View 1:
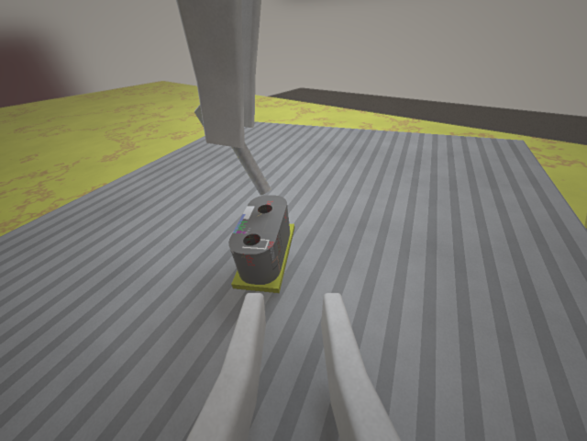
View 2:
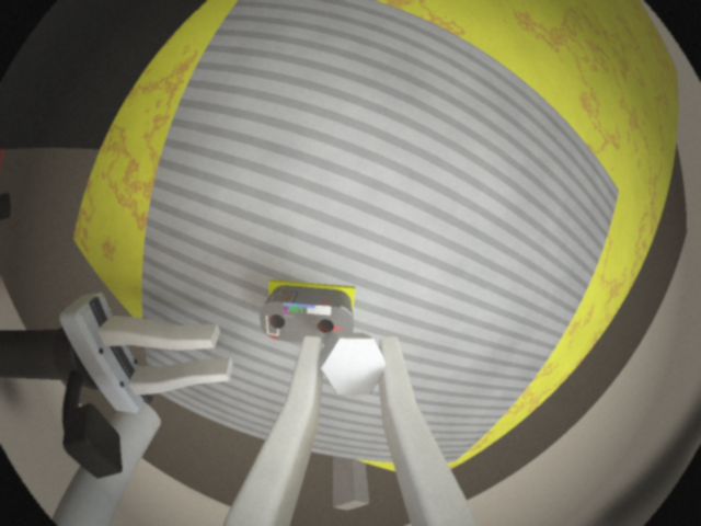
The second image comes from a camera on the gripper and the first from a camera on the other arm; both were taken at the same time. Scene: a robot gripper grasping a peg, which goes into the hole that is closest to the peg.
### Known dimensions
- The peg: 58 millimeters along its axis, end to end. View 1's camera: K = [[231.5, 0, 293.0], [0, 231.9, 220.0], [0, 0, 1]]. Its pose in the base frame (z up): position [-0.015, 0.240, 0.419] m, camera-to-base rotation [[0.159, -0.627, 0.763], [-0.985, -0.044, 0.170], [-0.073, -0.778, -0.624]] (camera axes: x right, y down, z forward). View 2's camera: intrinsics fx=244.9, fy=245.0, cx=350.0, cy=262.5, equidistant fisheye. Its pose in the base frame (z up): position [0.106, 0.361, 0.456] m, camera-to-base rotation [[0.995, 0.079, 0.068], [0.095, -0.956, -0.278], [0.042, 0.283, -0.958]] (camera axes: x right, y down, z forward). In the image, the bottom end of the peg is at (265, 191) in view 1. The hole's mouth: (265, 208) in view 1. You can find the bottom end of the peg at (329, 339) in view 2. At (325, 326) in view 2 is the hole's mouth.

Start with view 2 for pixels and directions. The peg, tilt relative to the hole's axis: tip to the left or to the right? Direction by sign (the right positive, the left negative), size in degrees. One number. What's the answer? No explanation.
-9

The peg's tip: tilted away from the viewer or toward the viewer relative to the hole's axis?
Away

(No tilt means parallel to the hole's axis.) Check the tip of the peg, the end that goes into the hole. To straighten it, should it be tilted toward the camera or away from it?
Toward the camera
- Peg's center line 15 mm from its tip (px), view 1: (253, 170)
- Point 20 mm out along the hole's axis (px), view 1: (260, 182)
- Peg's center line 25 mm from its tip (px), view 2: (337, 348)
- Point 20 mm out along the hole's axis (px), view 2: (323, 345)
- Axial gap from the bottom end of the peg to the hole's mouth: 11.5 mm
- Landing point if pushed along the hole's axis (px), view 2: (330, 328)
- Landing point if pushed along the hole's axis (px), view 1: (268, 206)
